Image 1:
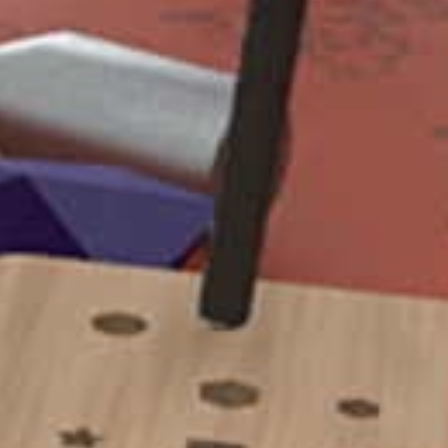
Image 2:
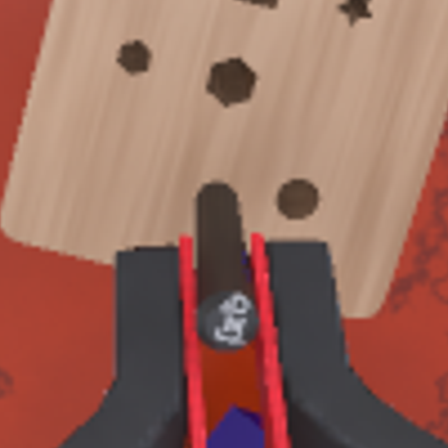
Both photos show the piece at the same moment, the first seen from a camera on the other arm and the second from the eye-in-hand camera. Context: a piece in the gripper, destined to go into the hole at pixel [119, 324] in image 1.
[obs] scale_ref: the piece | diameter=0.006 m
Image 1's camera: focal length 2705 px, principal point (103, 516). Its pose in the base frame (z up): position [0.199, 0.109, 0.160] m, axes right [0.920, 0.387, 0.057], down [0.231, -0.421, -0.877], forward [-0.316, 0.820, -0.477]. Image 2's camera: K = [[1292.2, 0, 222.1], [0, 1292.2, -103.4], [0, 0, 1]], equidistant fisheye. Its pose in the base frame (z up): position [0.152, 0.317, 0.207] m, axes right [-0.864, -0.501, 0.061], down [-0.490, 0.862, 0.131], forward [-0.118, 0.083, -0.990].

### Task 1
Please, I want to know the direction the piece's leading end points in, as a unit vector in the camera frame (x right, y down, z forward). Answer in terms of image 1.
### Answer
[-0.12, 0.78, 0.62]
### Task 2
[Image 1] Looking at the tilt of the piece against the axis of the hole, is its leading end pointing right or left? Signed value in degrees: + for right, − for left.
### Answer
-4.1
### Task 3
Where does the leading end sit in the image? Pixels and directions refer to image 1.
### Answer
(222, 321)
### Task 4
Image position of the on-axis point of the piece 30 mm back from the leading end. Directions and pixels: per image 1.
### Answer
(264, 84)
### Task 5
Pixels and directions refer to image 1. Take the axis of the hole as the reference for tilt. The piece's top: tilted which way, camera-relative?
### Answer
Toward the camera.
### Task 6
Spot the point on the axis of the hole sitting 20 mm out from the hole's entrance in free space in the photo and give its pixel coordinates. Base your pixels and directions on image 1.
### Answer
(130, 154)
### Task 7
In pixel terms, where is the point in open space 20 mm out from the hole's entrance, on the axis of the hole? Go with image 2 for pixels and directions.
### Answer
(315, 255)
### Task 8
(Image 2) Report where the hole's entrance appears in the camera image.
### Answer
(297, 199)
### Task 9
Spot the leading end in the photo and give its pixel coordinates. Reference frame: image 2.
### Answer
(216, 200)
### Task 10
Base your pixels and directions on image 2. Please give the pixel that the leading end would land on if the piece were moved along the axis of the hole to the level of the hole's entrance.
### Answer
(216, 199)
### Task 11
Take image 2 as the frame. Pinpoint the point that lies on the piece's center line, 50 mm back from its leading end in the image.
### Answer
(224, 290)
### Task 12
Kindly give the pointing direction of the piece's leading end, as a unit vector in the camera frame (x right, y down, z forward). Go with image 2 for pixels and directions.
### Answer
[-0.02, 0.05, 1.00]
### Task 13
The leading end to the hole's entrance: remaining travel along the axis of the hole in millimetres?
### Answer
0.5 mm
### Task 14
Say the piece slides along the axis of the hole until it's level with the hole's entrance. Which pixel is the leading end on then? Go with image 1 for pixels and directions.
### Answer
(221, 325)
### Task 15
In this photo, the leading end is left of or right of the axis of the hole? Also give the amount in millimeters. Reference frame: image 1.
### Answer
right, 11.3 mm
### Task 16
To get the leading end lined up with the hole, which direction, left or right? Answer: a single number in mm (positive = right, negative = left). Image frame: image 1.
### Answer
-11.3
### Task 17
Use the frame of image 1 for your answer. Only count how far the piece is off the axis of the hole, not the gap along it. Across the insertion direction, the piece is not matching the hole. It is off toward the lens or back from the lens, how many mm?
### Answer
Back from the lens, 1.7 mm.
